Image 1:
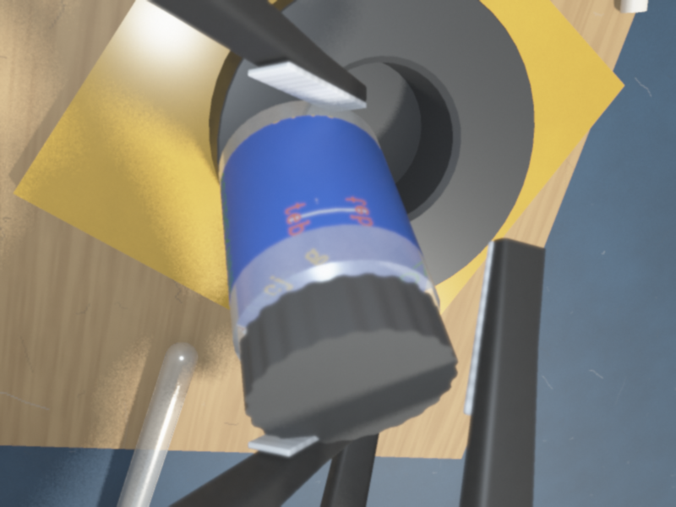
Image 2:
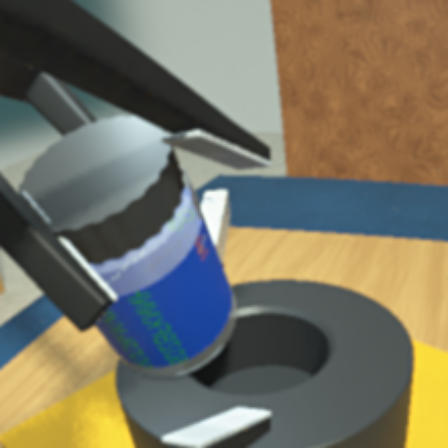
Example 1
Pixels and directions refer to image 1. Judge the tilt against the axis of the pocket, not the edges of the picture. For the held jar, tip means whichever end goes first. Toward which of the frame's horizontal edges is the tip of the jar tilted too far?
Toward the top edge
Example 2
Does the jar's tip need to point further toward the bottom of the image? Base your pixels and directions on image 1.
Yes
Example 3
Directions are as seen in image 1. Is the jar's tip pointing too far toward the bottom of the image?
No
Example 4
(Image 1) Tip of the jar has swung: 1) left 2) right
2
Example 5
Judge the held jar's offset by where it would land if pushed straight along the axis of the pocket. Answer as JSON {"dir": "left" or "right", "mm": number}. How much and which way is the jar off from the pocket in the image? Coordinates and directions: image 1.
{"dir": "left", "mm": 25.7}
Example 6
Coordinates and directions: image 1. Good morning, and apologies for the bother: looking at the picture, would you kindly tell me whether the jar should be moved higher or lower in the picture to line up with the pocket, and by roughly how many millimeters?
Higher, by 1.1 mm
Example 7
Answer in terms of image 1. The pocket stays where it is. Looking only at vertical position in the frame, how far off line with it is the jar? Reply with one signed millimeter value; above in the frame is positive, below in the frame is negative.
-1.1 mm
